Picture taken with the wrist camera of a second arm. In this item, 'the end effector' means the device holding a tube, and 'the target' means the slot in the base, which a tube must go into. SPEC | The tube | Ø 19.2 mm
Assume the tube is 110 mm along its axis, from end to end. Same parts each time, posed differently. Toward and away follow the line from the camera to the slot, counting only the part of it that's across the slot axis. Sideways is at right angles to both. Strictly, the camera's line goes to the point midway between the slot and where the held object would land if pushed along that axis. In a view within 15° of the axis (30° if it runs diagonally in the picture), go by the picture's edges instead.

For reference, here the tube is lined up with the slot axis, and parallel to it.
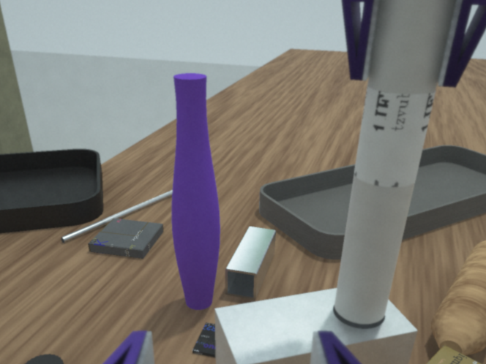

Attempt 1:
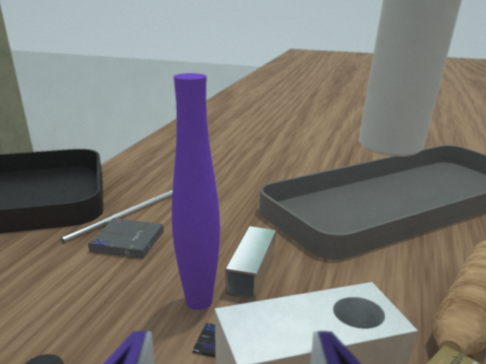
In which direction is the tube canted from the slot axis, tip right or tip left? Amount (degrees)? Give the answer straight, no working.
Left, 1 degree
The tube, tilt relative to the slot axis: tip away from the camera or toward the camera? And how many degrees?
Away, 2 degrees
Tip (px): (390, 145)

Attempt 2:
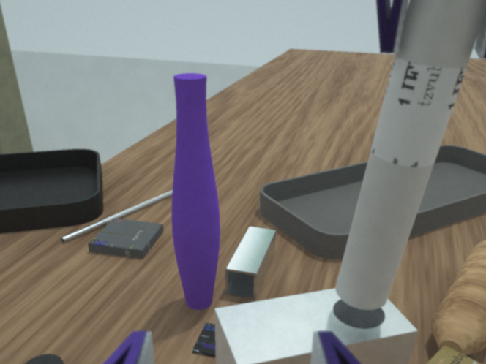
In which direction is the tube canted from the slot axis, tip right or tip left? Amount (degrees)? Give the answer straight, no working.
Left, 5 degrees
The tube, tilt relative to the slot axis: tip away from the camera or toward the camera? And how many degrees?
0 degrees
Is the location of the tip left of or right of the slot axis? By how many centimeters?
Left, 0.1 cm
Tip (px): (360, 295)

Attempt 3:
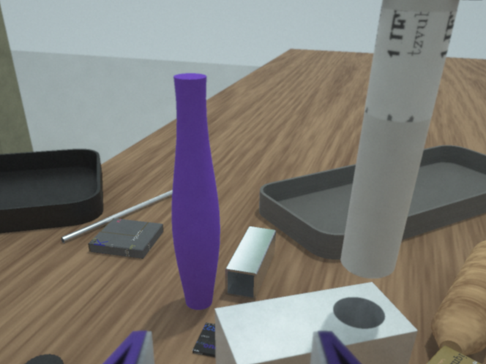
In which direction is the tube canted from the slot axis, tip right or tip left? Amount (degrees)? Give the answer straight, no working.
Left, 1 degree
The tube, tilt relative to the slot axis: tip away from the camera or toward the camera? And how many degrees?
Away, 2 degrees
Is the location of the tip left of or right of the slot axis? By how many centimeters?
0.0 cm
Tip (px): (367, 264)

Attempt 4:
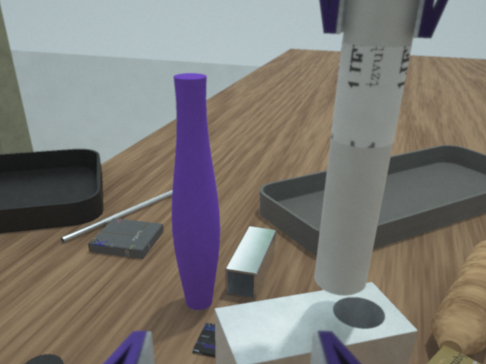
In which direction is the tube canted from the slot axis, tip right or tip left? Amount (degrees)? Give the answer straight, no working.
0 degrees
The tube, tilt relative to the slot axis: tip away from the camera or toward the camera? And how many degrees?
0 degrees
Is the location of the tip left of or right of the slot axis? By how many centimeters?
Left, 0.9 cm
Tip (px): (339, 282)

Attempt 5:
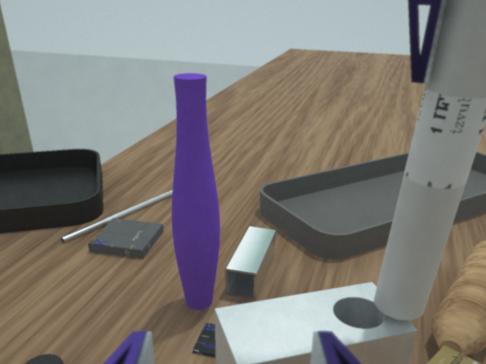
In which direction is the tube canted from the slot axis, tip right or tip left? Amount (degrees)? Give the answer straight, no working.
Left, 2 degrees
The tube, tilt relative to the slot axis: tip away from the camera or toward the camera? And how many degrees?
Away, 2 degrees
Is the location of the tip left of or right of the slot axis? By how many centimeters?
Right, 1.4 cm
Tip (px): (398, 305)
